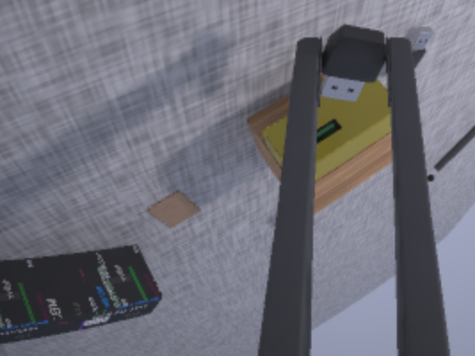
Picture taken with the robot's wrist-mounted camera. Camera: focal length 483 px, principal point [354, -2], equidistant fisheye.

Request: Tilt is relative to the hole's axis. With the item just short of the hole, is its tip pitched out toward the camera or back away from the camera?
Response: Out toward the camera
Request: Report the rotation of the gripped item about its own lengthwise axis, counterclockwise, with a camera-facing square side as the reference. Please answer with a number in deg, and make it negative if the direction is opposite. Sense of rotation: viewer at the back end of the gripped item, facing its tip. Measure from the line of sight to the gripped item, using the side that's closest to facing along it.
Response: +17
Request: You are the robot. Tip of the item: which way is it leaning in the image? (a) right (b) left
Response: b
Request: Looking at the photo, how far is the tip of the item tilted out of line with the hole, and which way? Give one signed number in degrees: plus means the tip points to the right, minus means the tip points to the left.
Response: -16°
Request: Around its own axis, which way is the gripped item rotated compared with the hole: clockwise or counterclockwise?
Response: clockwise
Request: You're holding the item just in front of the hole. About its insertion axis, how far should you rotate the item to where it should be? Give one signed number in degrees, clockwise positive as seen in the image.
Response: -36°
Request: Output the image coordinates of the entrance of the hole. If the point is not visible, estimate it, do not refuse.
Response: [324, 131]
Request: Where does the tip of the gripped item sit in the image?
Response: [338, 94]
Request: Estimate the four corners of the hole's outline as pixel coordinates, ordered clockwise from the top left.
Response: [306, 135], [334, 118], [342, 127], [314, 145]
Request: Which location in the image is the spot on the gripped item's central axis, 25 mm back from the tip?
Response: [359, 43]
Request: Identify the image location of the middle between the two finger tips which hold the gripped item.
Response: [354, 42]
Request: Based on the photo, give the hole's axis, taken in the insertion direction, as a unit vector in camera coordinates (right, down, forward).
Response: [0.00, 0.68, 0.73]
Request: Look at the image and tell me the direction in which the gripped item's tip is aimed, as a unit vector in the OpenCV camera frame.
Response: [-0.27, 0.73, 0.62]
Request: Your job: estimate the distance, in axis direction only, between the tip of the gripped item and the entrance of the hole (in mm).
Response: 25.0 mm
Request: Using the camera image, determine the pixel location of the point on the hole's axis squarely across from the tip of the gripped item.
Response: [320, 97]
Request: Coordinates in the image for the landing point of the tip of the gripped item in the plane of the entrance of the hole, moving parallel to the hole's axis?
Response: [340, 128]
